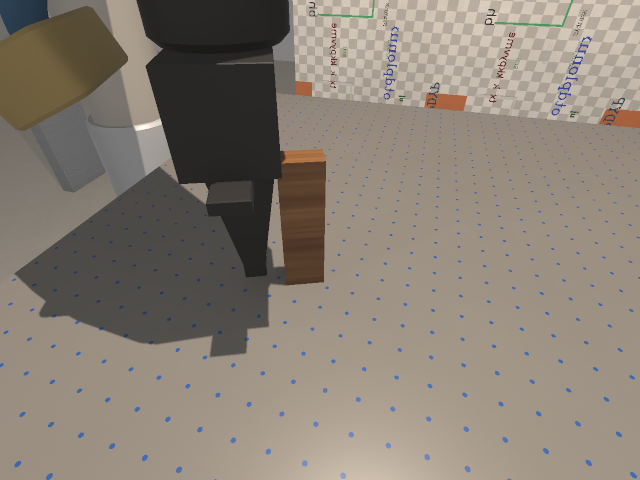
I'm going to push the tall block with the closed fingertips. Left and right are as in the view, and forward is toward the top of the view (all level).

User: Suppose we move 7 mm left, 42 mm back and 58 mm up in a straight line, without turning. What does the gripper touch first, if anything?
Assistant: Nothing
